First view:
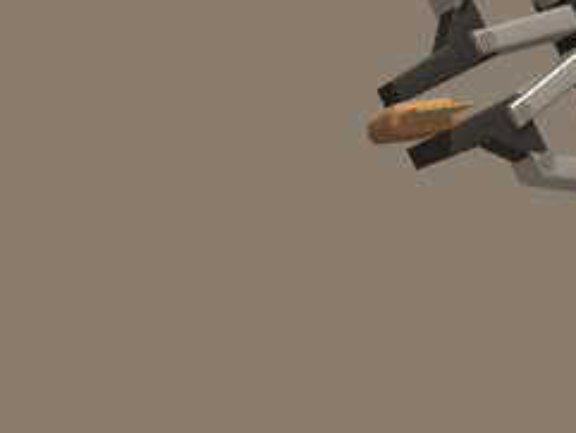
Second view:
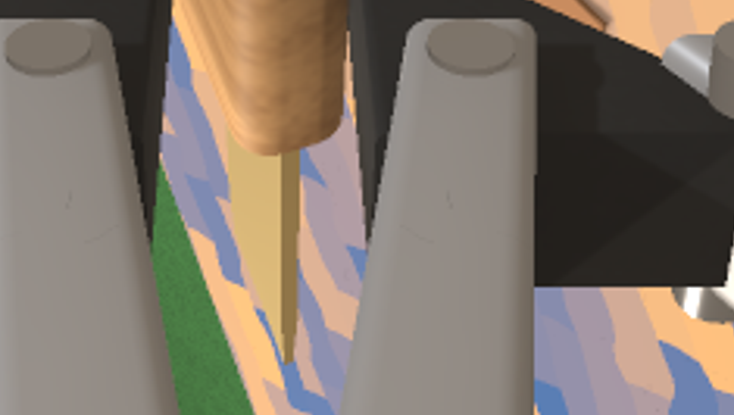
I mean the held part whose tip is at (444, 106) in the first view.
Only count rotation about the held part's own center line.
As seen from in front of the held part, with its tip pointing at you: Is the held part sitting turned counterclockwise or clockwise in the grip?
Clockwise

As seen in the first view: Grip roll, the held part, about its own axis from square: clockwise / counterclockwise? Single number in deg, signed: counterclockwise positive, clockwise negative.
-19

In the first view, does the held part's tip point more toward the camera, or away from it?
Toward

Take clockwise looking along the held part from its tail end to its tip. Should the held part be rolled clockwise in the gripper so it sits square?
Yes
